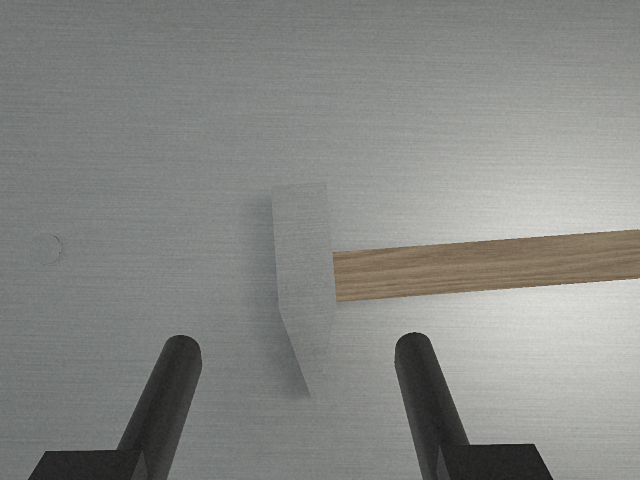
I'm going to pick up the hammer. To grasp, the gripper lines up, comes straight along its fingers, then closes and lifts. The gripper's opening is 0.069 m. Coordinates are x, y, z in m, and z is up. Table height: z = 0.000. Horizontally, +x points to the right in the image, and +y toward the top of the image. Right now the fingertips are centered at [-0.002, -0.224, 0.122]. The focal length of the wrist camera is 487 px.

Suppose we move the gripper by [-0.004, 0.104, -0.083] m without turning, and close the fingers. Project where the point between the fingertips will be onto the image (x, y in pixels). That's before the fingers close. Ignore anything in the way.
[296, 144]

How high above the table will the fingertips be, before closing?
0.039 m

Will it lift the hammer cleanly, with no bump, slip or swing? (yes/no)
no
